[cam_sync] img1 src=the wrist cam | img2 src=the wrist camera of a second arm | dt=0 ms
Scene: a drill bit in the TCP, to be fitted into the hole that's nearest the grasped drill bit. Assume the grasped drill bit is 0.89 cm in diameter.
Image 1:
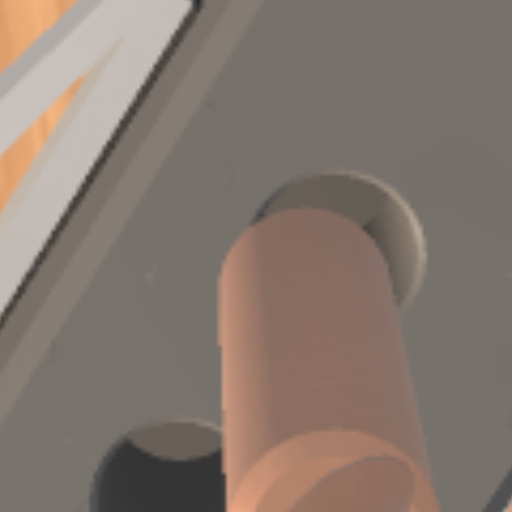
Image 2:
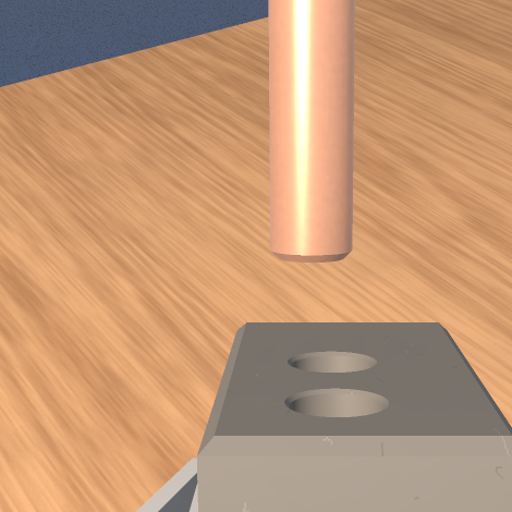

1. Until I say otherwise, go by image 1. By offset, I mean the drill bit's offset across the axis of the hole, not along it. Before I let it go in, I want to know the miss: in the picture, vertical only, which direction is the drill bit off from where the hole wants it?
Up

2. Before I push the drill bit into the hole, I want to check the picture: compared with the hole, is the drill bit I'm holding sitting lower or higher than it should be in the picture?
higher

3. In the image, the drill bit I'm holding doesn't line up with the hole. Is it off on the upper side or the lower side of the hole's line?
upper

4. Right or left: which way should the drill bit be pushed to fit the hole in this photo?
It should be pushed to the right.

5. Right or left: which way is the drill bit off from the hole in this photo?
It's off to the left.
